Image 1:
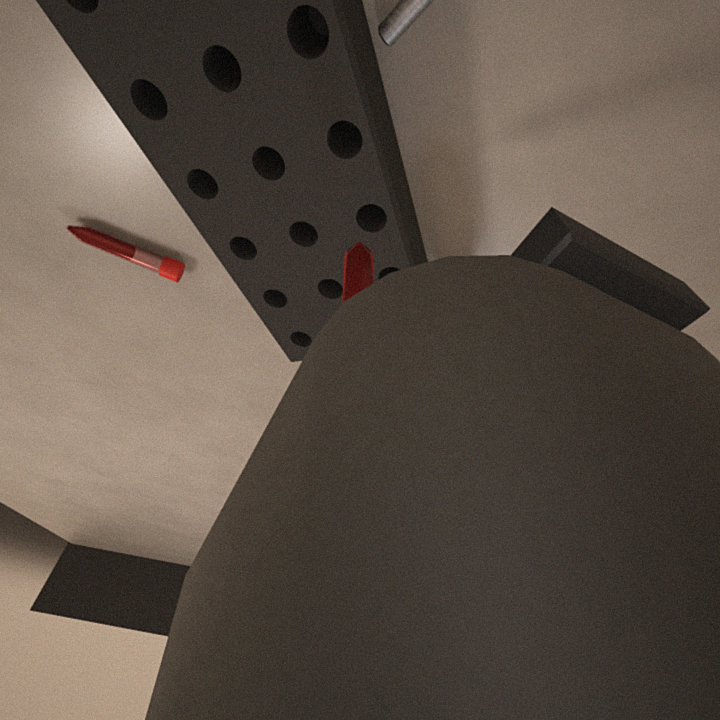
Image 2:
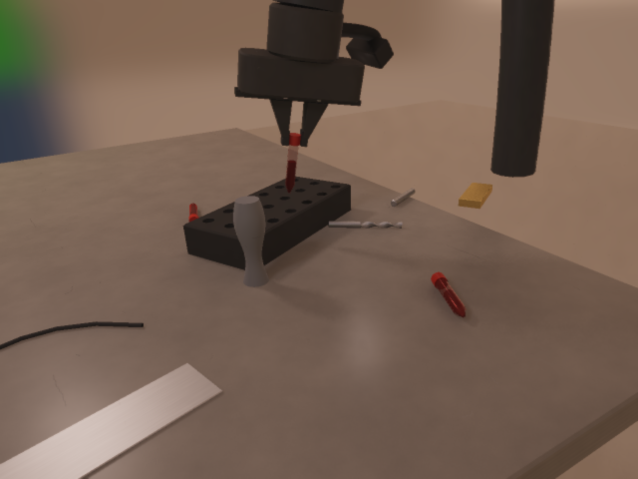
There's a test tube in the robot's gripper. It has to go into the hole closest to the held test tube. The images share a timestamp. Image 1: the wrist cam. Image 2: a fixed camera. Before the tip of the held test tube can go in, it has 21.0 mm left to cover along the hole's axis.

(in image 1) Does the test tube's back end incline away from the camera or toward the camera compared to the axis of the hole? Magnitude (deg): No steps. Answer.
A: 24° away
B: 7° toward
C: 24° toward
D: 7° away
B
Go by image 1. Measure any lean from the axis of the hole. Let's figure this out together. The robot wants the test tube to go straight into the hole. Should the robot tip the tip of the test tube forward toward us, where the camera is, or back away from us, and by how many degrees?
Forward toward us, 7 degrees.
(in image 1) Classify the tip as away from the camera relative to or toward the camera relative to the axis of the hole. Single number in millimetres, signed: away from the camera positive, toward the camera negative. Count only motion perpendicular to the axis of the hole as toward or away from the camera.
-0.4
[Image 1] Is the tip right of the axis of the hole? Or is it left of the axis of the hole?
left
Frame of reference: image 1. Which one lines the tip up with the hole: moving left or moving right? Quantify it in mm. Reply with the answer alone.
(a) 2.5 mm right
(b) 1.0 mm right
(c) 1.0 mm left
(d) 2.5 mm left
a
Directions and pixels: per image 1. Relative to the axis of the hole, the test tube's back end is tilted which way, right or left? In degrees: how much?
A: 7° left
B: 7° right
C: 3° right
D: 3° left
B
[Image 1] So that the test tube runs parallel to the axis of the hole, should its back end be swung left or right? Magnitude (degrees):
left, 7°
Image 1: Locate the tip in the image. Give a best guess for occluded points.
(358, 244)
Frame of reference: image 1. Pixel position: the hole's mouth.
(371, 218)
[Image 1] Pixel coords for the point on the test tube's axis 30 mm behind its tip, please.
(358, 289)
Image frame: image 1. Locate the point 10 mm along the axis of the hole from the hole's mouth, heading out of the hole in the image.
(368, 231)
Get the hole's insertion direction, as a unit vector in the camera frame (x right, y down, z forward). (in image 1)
[0.14, -0.77, 0.63]
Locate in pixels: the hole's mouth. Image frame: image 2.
(290, 210)
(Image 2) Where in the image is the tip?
(289, 192)
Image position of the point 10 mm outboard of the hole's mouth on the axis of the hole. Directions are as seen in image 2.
(290, 202)
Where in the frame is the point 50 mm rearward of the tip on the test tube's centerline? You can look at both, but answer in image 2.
(293, 150)
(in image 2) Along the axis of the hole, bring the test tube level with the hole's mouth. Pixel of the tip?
(290, 210)
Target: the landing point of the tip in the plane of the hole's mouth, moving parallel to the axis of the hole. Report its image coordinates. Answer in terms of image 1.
(366, 216)
